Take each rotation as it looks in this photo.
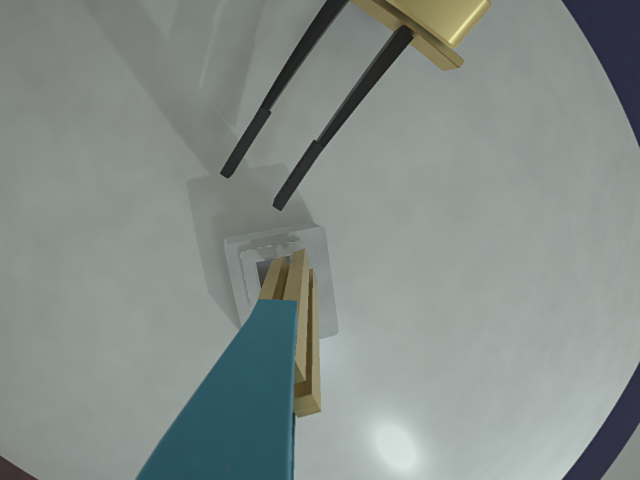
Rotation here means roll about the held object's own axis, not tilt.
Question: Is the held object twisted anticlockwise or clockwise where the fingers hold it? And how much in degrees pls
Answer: 23° anticlockwise

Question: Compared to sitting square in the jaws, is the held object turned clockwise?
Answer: No
